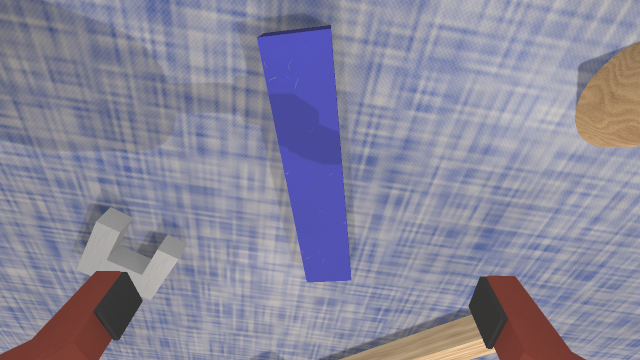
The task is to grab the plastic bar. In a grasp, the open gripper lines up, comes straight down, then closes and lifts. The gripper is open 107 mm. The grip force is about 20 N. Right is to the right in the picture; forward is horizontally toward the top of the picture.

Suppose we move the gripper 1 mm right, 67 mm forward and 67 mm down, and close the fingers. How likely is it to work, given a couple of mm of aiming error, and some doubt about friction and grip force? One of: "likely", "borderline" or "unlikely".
likely

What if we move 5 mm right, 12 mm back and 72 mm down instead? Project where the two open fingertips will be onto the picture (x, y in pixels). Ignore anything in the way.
(224, 191) and (421, 191)

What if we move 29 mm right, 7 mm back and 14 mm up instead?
(213, 345) and (590, 354)

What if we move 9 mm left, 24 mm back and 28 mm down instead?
(168, 267) and (410, 270)

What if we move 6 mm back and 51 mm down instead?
(199, 205) and (425, 206)
